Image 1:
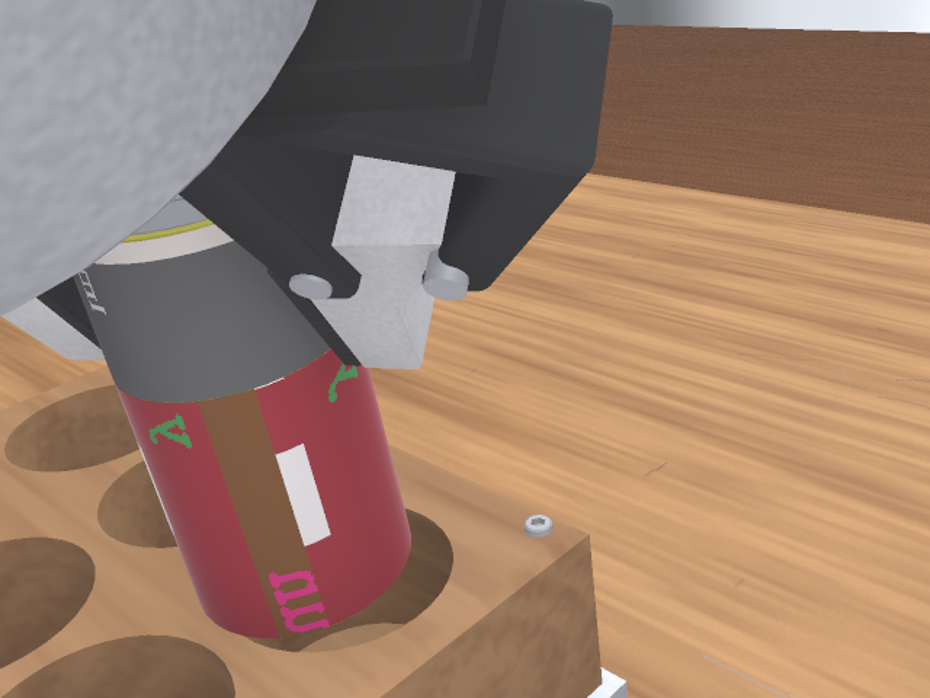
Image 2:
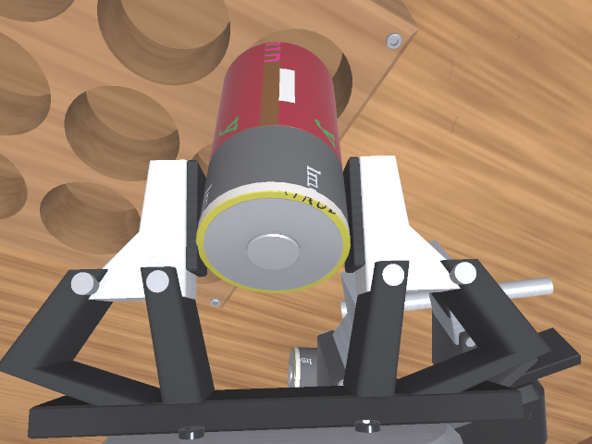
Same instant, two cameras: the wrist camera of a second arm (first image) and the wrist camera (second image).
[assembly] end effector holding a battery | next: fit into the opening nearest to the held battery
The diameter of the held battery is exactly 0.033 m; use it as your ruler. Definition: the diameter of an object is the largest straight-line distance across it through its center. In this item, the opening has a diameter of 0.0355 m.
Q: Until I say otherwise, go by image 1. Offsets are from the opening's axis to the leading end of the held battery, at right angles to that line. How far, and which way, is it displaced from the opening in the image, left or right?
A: 4 mm left

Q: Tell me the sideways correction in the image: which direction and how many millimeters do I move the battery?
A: Right, 4 mm

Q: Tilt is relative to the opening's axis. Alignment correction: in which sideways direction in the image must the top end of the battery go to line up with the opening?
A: Right

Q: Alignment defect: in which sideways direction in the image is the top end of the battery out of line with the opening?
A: Left

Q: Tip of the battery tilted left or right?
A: Right

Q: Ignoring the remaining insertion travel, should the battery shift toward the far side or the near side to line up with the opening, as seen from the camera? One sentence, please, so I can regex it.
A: It should shift toward the near side.

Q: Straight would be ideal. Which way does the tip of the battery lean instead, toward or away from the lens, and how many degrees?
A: Away from the lens, 2°

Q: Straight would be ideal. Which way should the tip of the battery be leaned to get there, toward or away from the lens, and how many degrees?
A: Toward the lens, 2°
